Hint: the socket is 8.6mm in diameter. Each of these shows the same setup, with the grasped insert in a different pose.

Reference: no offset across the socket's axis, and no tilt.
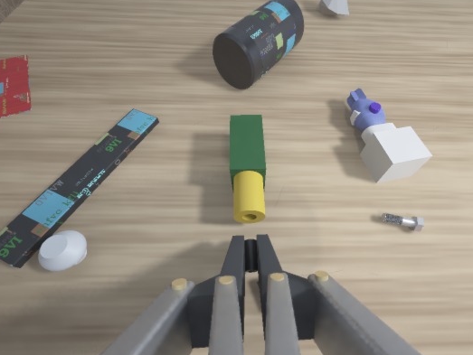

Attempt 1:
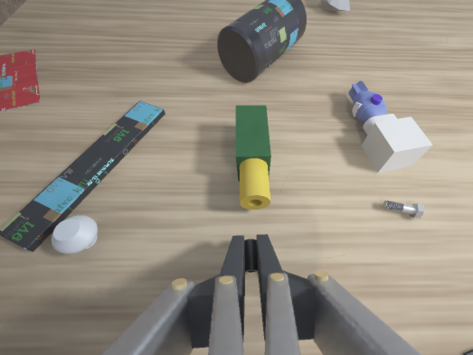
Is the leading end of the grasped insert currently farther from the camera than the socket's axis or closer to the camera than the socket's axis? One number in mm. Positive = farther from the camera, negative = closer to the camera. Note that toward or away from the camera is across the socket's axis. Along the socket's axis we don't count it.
0
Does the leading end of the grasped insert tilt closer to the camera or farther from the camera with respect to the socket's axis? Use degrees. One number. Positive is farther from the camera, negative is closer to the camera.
0.0

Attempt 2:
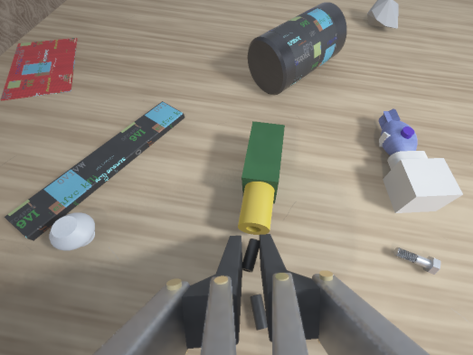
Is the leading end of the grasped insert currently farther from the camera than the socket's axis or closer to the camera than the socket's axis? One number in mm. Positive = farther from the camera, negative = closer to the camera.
0
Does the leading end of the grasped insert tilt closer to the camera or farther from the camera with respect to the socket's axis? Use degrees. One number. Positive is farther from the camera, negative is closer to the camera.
0.0

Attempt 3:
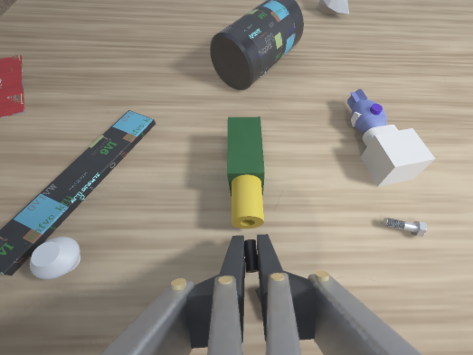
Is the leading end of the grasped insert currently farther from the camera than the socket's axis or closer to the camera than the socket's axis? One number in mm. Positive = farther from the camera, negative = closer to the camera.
2
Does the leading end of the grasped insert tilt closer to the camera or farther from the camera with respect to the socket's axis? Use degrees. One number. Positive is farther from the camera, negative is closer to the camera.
-2.6

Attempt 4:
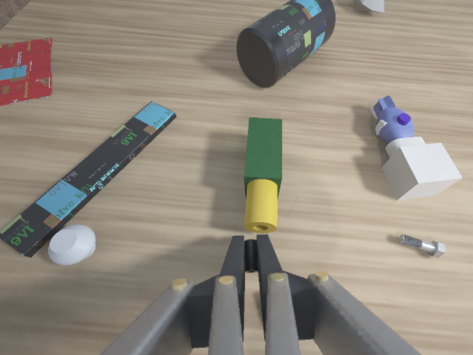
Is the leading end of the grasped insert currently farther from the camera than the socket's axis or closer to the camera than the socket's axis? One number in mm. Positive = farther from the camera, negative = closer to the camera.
2
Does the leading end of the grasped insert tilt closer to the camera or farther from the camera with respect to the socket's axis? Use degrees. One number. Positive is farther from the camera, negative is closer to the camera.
0.4

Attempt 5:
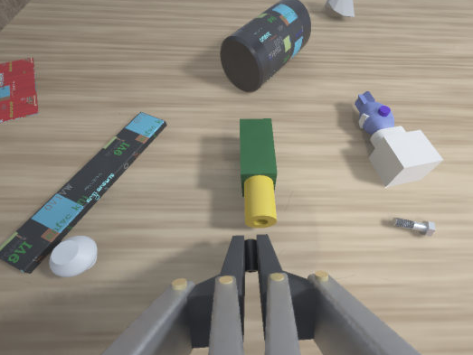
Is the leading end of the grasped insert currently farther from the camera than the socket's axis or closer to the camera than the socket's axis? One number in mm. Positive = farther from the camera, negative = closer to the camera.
0
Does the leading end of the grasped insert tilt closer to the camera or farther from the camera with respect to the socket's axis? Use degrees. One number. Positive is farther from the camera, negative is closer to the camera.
0.0

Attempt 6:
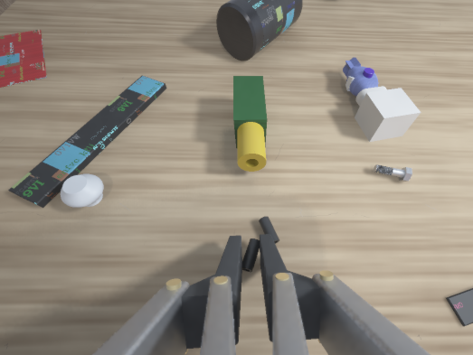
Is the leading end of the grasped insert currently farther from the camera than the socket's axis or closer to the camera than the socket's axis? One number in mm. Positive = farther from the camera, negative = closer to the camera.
5
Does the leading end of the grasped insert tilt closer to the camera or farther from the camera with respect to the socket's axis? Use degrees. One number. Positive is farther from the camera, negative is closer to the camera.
1.9

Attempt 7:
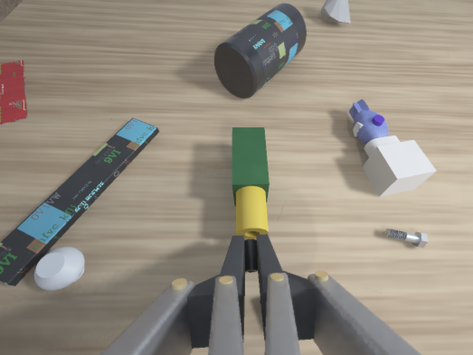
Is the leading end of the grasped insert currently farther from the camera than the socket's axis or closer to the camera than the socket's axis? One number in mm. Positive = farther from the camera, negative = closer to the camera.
-2
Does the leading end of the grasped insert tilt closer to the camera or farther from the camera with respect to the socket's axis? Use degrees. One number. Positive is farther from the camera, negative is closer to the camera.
0.0
